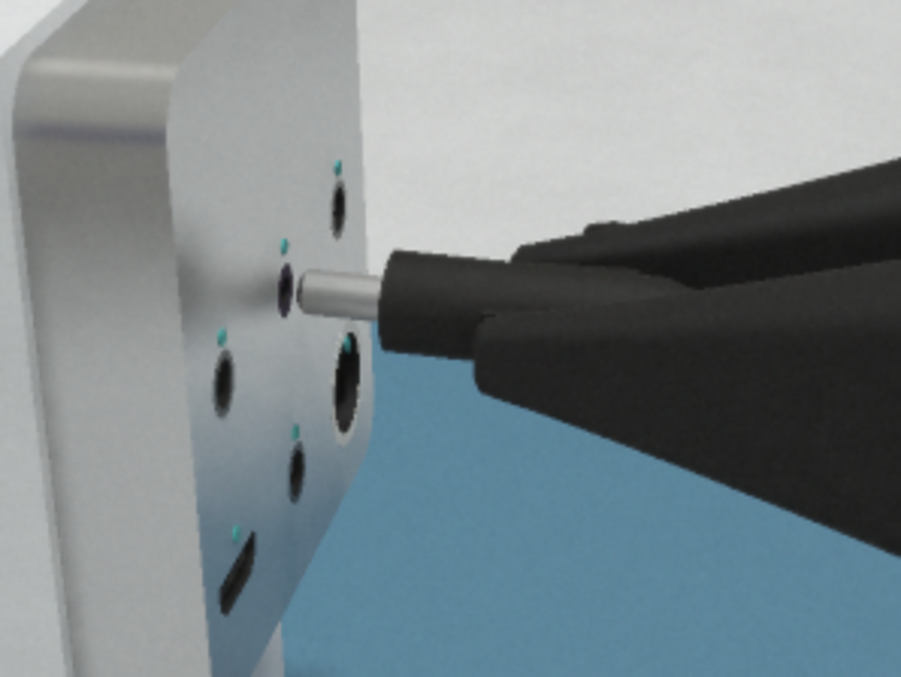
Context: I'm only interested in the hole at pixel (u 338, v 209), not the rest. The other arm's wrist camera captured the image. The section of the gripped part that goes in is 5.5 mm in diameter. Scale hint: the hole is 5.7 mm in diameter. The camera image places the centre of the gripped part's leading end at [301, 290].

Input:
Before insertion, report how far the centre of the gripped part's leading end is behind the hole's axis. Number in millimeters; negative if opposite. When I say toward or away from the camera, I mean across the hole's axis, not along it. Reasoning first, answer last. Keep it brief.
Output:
Leading end at [301, 290], hole at [338, 209]
Gap along the axis ≈ 1.7 mm
Pushed straight in, it lands at [287, 289]
Its miss has a component of 46.8 px toward the viewer
Scale that way ≈ 2.08 px/mm
Offset = 46.8 / 2.08 = 22.5 mm
Final answer: -22.5
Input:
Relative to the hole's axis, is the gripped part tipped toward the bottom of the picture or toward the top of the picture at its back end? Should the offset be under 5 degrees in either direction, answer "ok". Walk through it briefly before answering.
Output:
Leading end at [301, 290]
20 mm back along its center line: [465, 308]
If it were straight, that would be at [465, 301]
The difference has a component of 7.0 px toward the bottom of the picture
At about 8.54 px/mm, that's 7.0 / 8.54 = 0.8 mm
Its back end leans asin(0.8 / 20) = 2° that way, so its leading end points toward the top of the picture
Final answer: ok
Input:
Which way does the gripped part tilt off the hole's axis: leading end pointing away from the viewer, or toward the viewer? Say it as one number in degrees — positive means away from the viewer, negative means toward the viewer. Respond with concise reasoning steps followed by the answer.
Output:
Leading end at [301, 290]
20 mm back along its center line: [465, 308]
If it were straight, that would be at [465, 301]
The difference has a component of 0.0 px toward the viewer
At about 1.67 px/mm, that's 0.0 / 1.67 = 0.0 mm
Its back end leans asin(0.0 / 20) = 0° that way
Final answer: 0
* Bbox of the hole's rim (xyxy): [332, 187, 344, 232]
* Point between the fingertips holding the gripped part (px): [494, 316]
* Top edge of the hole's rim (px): [339, 187]
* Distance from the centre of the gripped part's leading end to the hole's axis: 24.7 mm
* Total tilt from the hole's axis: 2 degrees
